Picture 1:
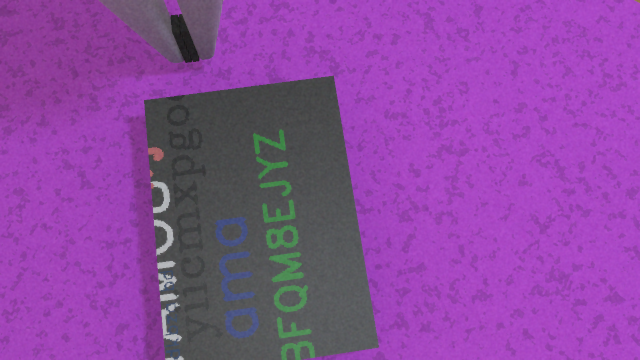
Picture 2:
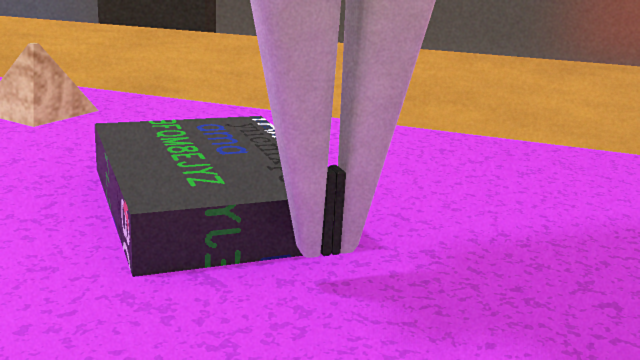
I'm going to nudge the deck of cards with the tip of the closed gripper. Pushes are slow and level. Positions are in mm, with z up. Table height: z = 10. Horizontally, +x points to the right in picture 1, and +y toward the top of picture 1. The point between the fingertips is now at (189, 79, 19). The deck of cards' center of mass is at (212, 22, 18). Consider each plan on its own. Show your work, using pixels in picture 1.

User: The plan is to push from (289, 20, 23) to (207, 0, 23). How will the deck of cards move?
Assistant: Center of mass: (258, 223)
Path: (510, 228) to (238, 295)
Looking along the push, its line passes 21 mm left of the center of mass.
Pushing on the left turns it clockwise.
Answer: It slides, and turns clockwise by about 40° (seen from above).

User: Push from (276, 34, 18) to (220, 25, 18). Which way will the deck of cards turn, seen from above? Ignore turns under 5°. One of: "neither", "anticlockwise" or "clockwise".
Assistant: Center of mass: (258, 223)
Path: (461, 187) to (286, 214)
Looking along the push, its line passes 2 mm right of the center of mass.
That leaves almost no lever to turn it.
Answer: neither

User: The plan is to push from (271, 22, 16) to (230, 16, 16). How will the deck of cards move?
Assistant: Center of mass: (258, 223)
Path: (444, 224) to (316, 243)
Looking along the push, its line passes 9 mm left of the center of mass.
Pushing on the left turns it clockwise.
Answer: It slides, and turns clockwise by about 10° (seen from above).

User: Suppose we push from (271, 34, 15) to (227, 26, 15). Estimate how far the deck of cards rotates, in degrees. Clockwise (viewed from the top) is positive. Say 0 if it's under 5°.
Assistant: Center of mass: (258, 223)
Path: (443, 189) to (305, 215)
The line of the push goes through the center of mass.
That leaves almost no lever to turn it.
Answer: 0

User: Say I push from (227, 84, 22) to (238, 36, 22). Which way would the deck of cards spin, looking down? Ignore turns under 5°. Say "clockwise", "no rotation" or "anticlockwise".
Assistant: Center of mass: (258, 223)
Path: (309, 37) to (342, 177)
Looking along the push, its line passes 29 mm left of the center of mass.
Pushing on the left turns it clockwise.
Answer: clockwise
